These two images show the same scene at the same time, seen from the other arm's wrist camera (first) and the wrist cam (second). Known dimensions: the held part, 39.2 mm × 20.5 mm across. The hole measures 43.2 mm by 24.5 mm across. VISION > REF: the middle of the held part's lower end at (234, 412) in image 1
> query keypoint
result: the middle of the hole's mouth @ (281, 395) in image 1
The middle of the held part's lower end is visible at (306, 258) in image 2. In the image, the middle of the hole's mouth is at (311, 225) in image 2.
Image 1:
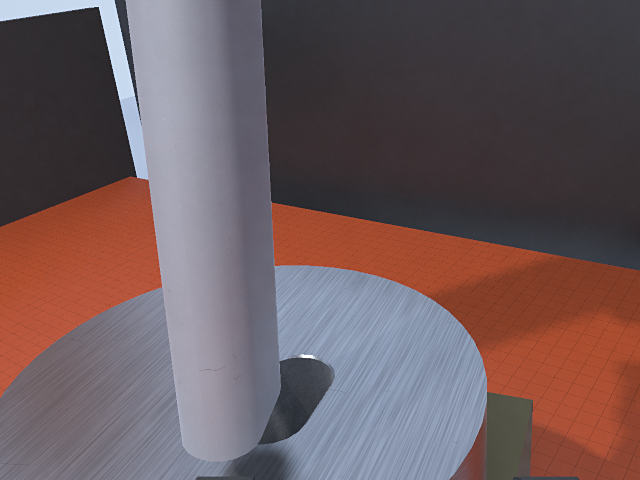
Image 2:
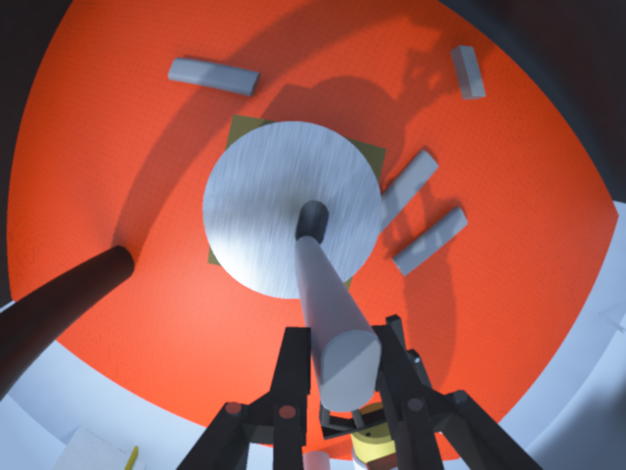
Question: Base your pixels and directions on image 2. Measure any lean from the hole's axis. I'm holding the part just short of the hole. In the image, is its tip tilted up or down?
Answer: Down
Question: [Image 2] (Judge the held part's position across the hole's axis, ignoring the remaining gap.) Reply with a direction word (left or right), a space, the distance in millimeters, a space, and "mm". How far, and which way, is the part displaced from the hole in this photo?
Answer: left 5 mm
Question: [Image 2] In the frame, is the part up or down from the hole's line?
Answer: It's down from the line in the frame.
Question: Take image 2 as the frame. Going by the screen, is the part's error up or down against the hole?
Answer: The error is down on the screen.
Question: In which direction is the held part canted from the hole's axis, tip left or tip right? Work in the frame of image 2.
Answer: left
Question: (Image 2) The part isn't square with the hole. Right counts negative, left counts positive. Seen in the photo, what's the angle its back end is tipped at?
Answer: -4.2°
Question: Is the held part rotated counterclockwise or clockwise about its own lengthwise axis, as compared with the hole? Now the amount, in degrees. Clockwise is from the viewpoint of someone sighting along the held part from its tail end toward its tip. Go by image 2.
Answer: counterclockwise, 13.0°
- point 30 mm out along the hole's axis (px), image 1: (269, 311)
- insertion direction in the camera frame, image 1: [0.10, 0.91, 0.41]
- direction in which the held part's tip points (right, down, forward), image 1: [0.02, 0.92, 0.39]
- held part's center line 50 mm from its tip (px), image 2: (314, 280)
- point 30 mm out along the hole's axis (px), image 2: (313, 233)
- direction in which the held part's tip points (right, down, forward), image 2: [-0.13, -0.20, 0.97]
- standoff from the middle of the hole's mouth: 14 mm
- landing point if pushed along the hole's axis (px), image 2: (306, 253)
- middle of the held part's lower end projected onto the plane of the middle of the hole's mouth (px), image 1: (241, 452)
